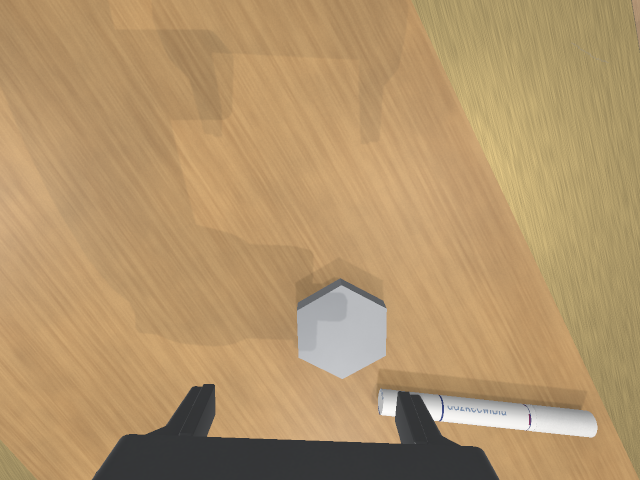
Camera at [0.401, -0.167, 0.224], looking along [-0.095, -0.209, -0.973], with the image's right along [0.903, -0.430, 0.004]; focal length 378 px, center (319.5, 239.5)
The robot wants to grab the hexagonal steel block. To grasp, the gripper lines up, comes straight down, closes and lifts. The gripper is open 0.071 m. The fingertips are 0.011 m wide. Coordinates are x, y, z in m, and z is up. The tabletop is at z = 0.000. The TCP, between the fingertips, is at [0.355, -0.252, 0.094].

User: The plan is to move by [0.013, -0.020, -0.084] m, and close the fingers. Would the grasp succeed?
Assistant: Yes

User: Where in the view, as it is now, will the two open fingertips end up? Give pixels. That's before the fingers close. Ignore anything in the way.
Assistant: [286, 328] and [400, 333]

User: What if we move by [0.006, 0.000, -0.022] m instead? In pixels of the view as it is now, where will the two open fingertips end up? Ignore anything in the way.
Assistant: [240, 362] and [397, 368]

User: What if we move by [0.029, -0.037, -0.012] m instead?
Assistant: [323, 424] and [485, 430]

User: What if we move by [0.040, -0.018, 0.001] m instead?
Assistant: [328, 398] and [509, 405]

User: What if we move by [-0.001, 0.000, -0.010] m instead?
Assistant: [218, 384] and [388, 391]

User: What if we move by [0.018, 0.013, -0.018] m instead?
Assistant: [248, 331] and [414, 338]

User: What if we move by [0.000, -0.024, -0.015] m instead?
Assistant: [250, 421] and [410, 426]
